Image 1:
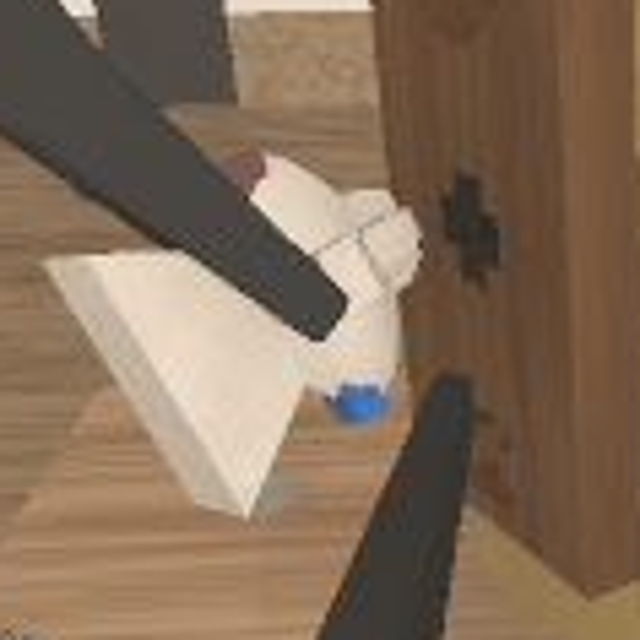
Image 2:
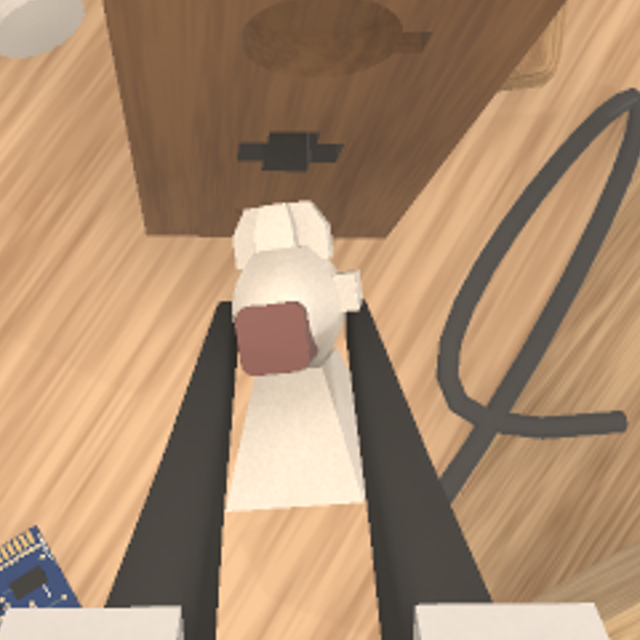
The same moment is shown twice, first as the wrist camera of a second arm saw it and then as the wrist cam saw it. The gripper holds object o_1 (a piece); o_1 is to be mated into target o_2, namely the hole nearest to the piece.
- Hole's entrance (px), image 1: (469, 229)
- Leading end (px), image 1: (397, 223)
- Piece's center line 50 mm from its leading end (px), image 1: (159, 377)
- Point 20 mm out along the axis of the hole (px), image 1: (367, 255)
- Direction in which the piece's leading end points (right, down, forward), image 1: [0.71, -0.53, 0.46]
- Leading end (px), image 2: (278, 205)
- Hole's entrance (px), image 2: (289, 152)
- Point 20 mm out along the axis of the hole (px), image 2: (291, 246)
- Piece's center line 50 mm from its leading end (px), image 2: (310, 453)
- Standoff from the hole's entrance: 12 mm
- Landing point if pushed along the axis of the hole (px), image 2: (277, 146)
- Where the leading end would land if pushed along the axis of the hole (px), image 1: (460, 207)

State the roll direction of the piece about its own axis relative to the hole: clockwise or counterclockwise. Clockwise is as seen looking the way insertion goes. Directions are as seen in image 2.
Counterclockwise

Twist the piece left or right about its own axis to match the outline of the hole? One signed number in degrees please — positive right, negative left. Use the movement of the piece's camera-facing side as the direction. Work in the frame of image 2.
17

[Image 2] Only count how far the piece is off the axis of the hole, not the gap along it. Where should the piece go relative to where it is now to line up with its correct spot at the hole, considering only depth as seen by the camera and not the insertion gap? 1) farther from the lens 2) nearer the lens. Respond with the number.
1

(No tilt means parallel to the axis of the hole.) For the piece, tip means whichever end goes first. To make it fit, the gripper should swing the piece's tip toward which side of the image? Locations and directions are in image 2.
Right

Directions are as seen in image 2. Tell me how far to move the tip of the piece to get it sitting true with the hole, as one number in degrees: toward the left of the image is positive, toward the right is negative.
-6°

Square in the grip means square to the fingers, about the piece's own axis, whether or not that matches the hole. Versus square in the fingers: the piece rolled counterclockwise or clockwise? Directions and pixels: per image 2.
Counterclockwise

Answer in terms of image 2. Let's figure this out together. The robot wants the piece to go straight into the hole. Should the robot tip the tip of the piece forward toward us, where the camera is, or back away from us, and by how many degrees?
Back away from us, 16 degrees.
